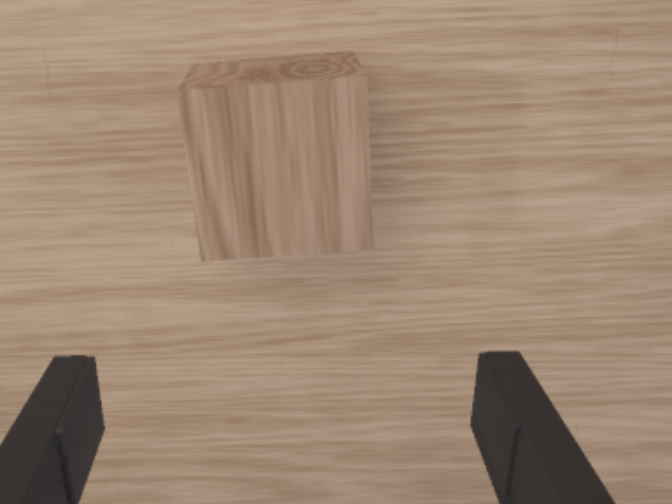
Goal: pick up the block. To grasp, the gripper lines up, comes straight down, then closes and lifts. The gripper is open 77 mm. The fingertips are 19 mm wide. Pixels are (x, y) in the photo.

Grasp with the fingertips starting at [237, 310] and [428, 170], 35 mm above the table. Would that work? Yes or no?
No
